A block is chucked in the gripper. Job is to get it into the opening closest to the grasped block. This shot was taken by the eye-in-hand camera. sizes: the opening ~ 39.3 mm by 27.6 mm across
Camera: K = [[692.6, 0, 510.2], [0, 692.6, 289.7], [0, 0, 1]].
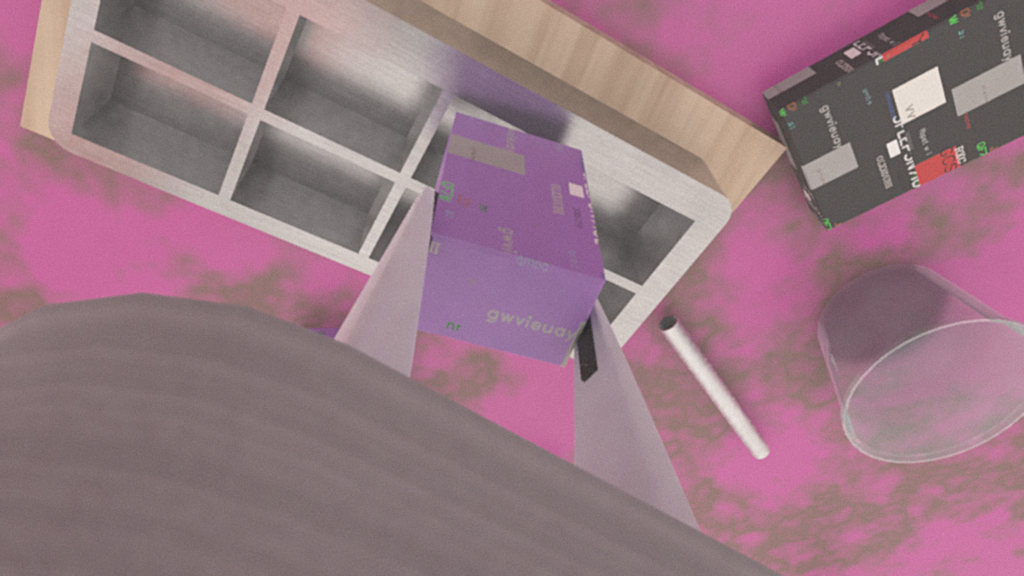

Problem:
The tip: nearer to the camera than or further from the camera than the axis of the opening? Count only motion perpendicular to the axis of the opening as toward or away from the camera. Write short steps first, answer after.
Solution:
Tip at [506, 168], opening at [494, 169]
Gap along the axis ≈ 8.3 mm
Pushed straight in, it lands at [505, 155]
Its miss has a component of 13.0 px nearer to the camera
Scale that way ≈ 3.24 px/mm
Offset = 13.0 / 3.24 = 4.0 mm
=> Nearer
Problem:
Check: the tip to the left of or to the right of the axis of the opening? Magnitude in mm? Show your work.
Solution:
Tip at [506, 168], opening at [494, 169]
Gap along the axis ≈ 8.3 mm
Pushed straight in, it lands at [505, 155]
Its miss has a component of 12.6 px to the right
Scale that way ≈ 3.54 px/mm
Offset = 12.6 / 3.54 = 3.6 mm
=> 3.6 mm right
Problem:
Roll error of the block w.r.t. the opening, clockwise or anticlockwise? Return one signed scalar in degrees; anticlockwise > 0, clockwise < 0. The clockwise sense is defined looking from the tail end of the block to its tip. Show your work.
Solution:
Across its tip, its midline runs from [448, 150] to [563, 185]
Matched to the opening, that would run from [453, 139] to [558, 195]
So it's rolled about 12° anticlockwise
=> 12
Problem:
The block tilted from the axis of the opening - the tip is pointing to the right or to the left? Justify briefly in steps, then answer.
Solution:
Tip at [506, 168]
50 mm back along its center line: [503, 266]
If it were straight, that would be at [516, 272]
The difference has a component of 12.9 px to the left
At about 4.71 px/mm, that's 12.9 / 4.71 = 2.7 mm
Its tail end leans asin(2.7 / 50) = 3° that way, so its tip points to the right
=> Right
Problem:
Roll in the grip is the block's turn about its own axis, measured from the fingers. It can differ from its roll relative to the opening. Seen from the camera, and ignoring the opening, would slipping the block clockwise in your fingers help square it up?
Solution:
Yes
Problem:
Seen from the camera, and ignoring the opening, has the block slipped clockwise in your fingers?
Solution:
No
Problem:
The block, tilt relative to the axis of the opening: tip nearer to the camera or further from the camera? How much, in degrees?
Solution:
2 degrees further
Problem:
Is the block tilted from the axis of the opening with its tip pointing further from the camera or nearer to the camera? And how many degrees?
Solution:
2 degrees further
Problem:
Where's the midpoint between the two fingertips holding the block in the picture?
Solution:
[508, 247]
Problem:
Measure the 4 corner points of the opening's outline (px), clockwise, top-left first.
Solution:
[454, 95], [578, 159], [529, 233], [410, 178]
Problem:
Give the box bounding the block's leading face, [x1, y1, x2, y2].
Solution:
[438, 114, 577, 217]
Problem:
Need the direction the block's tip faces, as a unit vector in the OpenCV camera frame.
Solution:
[0.01, -0.56, 0.83]
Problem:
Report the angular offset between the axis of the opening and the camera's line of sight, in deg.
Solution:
26
